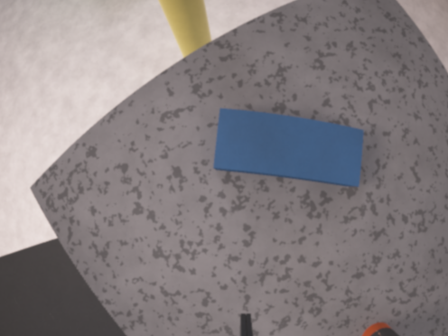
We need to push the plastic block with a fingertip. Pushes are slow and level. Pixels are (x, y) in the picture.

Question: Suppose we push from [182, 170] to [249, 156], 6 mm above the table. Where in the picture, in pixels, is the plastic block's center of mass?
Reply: [289, 148]

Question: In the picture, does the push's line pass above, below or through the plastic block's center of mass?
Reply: Through it

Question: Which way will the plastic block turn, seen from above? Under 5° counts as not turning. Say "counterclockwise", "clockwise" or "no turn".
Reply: no turn
